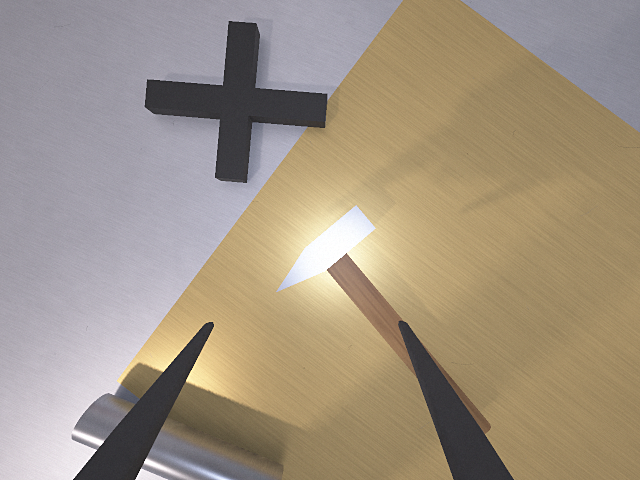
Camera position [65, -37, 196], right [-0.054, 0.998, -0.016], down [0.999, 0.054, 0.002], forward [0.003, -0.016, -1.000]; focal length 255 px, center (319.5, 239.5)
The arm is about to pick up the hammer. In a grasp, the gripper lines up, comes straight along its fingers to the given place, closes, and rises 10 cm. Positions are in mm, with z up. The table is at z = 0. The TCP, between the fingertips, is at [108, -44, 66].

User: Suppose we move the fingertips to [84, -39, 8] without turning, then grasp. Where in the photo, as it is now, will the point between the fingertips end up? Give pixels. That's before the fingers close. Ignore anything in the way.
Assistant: [320, 265]

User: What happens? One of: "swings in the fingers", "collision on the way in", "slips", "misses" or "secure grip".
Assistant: slips
